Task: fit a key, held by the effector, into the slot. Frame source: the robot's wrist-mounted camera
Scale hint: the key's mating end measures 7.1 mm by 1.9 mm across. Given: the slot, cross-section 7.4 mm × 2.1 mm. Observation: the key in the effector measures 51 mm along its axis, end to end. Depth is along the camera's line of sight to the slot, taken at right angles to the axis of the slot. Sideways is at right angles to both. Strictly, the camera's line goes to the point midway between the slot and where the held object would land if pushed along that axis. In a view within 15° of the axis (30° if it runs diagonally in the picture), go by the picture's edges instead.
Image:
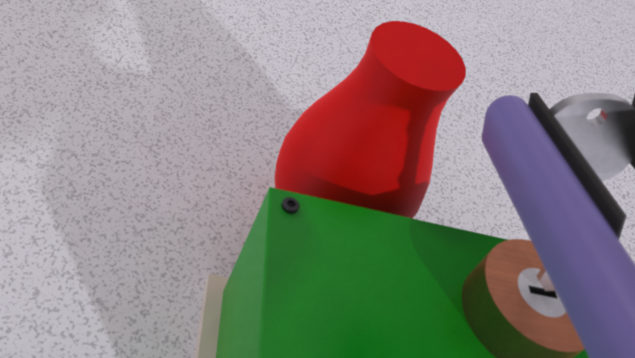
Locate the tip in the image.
(548,288)
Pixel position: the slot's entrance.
(542,292)
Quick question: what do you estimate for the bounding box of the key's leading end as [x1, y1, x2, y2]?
[542, 285, 554, 290]
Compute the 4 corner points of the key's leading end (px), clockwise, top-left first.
(542,285), (551,285), (554,290), (545,290)
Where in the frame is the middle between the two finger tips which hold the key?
(578,121)
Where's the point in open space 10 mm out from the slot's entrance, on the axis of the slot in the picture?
(567,270)
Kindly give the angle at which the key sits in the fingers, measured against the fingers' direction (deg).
90 degrees
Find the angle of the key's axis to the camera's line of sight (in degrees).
51 degrees
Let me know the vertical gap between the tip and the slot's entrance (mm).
1.6 mm
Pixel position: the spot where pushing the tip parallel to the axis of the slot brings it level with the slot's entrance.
(544,291)
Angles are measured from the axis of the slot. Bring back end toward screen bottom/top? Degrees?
Toward screen bottom, 23°
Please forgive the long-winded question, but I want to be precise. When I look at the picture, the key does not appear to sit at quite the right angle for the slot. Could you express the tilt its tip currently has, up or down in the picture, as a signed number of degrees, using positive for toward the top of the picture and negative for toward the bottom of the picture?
-23°
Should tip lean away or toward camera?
toward
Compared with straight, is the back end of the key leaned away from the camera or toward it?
Toward the camera
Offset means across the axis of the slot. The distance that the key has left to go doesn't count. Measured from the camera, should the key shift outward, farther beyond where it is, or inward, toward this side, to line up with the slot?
Inward
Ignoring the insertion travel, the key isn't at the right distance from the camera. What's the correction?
Bring it closer to the camera.
